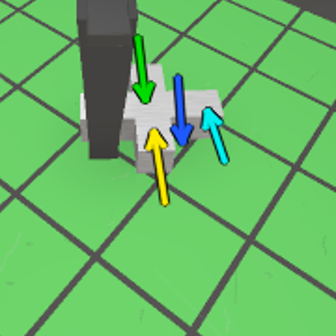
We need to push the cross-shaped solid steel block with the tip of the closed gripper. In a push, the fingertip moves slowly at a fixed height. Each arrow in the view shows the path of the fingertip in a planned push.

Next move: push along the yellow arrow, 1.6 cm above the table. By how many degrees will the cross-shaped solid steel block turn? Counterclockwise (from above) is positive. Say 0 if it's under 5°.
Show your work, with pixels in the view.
The push goes from (165, 203) to (154, 132).
In the view, it goes mostly up.
The center of mass is at (149, 115). Projected to the push's height, it's at (150, 110).
The push's line passes through the center of mass.
Pushing up, through the center of mass, slides it with almost no turn.
Answer: 0
